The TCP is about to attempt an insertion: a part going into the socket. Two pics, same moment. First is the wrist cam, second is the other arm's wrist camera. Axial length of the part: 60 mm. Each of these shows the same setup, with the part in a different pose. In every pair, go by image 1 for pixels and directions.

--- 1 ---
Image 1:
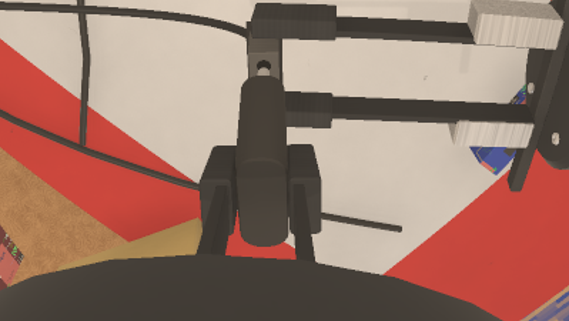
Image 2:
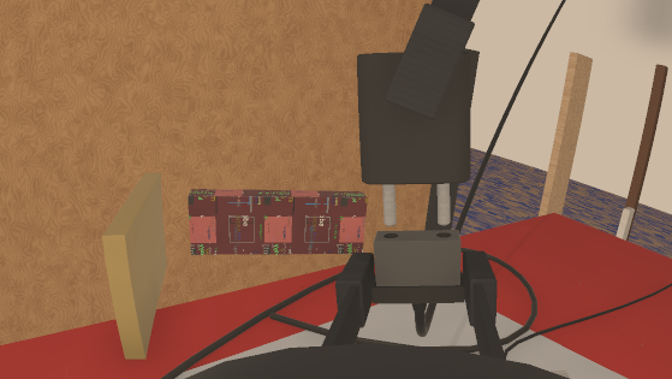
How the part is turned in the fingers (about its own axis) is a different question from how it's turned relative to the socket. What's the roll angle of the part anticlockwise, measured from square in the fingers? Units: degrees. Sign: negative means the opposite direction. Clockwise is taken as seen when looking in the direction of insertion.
0
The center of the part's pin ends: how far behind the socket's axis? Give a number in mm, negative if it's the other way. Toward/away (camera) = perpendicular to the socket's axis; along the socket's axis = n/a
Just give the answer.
0.0
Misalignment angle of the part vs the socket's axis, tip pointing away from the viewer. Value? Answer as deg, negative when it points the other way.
0
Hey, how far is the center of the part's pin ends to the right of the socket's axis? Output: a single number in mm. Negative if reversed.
0.0
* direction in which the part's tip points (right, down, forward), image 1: [-0.04, -0.58, 0.81]

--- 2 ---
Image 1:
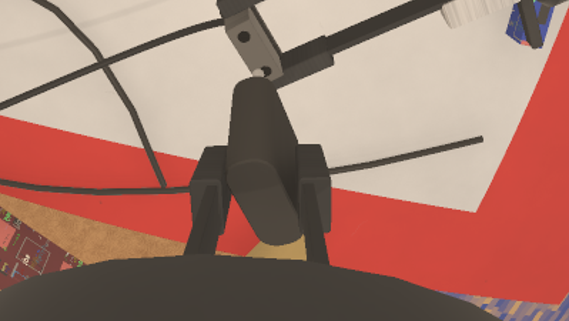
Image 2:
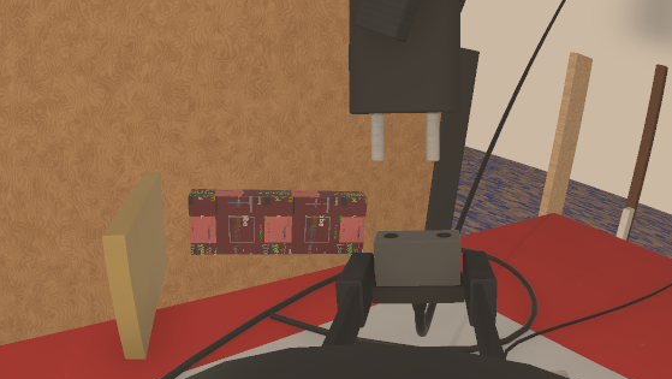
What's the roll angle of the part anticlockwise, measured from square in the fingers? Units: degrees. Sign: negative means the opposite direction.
18
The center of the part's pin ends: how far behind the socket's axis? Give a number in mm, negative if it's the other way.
2.9
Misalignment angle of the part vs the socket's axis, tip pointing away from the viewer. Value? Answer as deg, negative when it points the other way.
-2
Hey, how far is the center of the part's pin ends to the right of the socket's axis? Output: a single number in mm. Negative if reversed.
2.4
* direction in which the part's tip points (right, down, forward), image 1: [-0.04, -0.58, 0.81]

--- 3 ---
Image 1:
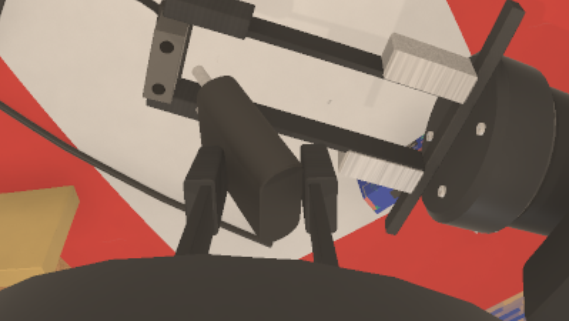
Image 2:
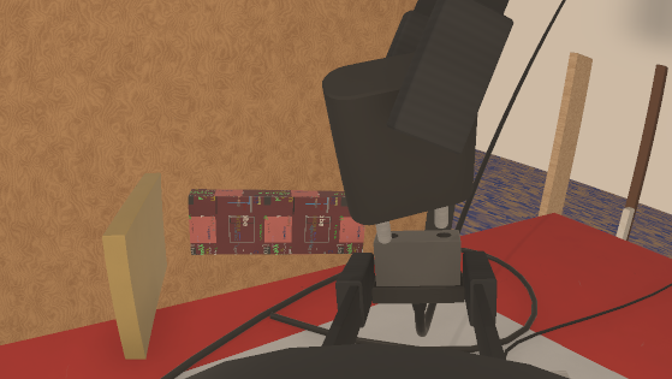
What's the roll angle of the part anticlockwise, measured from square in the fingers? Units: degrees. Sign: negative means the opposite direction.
-3
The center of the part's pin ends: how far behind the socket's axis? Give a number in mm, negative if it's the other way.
0.2
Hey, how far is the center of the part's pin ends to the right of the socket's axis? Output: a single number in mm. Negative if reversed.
15.0
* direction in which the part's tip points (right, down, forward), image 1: [-0.52, -0.62, 0.58]

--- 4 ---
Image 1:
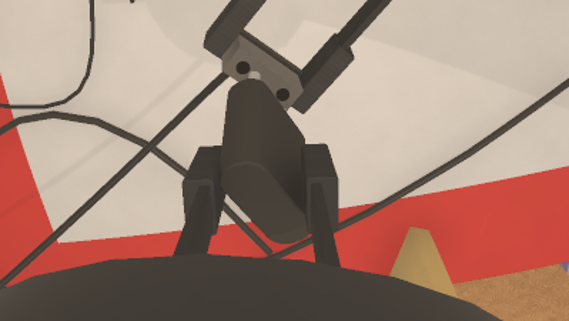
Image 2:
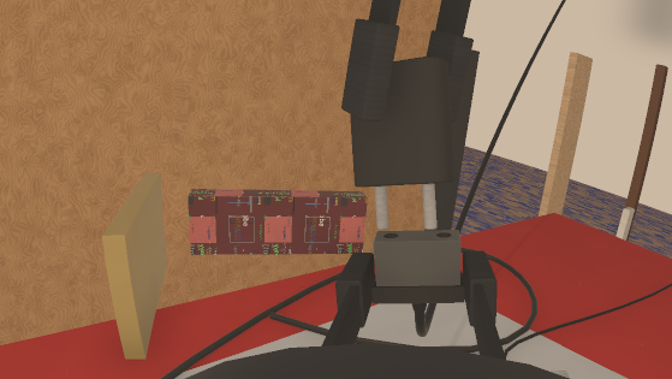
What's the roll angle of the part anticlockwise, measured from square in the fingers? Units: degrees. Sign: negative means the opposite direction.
30
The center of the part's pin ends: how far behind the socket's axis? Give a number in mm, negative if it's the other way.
4.5
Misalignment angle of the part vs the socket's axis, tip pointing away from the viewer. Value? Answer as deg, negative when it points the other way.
-10
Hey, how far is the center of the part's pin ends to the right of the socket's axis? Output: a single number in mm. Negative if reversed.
0.9
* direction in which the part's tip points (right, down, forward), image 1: [-0.04, -0.58, 0.81]

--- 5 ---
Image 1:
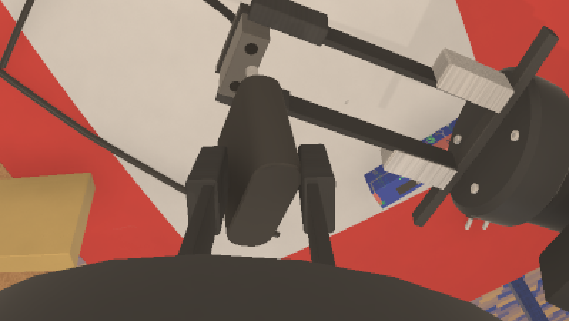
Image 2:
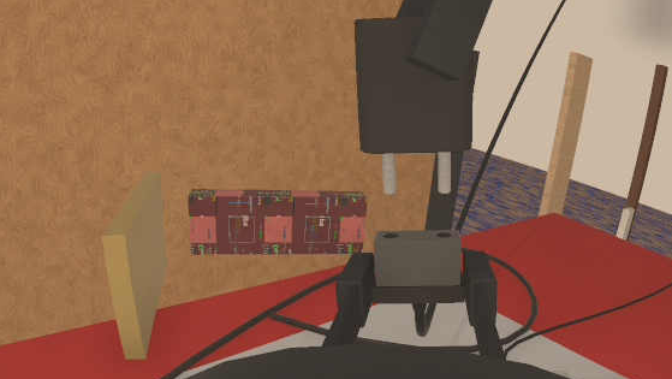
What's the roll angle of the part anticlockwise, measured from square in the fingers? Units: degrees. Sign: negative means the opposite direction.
-21
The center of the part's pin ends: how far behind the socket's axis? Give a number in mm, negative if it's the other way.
-0.3
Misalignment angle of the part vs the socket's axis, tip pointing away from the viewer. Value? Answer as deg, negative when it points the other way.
-2
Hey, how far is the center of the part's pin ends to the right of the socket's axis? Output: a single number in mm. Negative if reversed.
0.1
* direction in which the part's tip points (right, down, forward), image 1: [-0.17, -0.62, 0.77]
